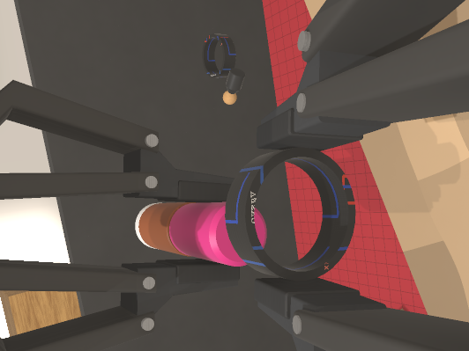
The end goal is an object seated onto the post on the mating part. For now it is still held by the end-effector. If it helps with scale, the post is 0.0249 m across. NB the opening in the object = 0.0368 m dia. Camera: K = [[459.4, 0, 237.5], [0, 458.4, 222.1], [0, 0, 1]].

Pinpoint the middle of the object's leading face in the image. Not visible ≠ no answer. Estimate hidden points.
(280, 213)
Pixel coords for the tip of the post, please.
(241, 234)
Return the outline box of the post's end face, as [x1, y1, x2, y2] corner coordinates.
[215, 206, 265, 262]
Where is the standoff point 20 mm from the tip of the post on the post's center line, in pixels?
(268, 237)
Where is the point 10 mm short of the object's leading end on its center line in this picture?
(296, 214)
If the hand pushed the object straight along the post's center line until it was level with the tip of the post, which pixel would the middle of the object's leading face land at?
(254, 213)
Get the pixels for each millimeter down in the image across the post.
2.6
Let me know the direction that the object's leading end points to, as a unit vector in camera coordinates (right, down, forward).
[-0.46, -0.03, 0.89]
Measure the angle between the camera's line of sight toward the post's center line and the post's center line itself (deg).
28°
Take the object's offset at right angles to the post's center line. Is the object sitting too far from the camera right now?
Yes
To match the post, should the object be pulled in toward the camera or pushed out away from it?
Pulled in
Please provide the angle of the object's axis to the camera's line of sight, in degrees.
33°
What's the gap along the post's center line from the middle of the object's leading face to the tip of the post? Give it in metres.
0.0180 m
